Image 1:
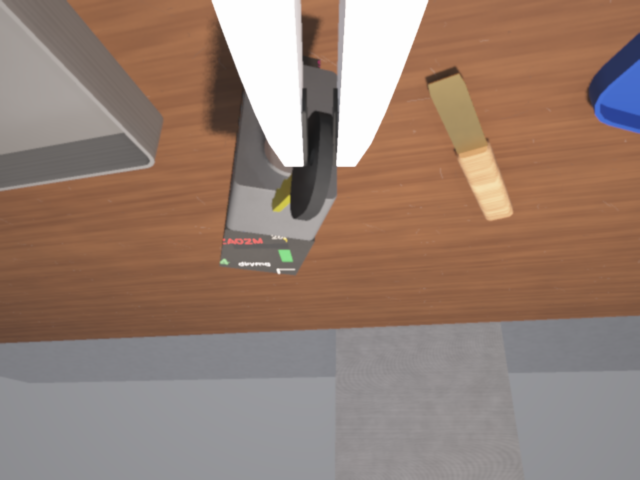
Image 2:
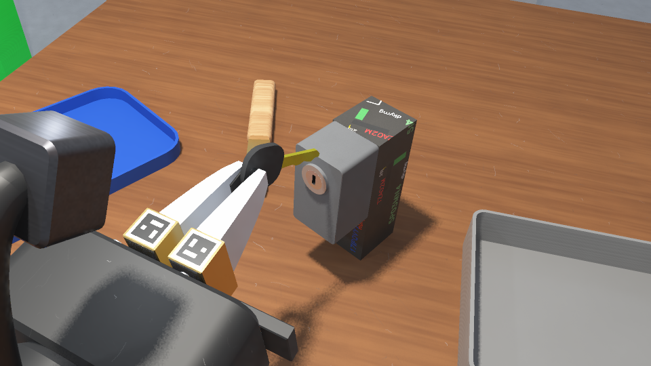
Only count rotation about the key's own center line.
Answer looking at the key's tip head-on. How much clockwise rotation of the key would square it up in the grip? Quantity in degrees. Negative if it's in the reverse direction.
5

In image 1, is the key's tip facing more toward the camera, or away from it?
Away

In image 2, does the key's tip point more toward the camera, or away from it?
Away
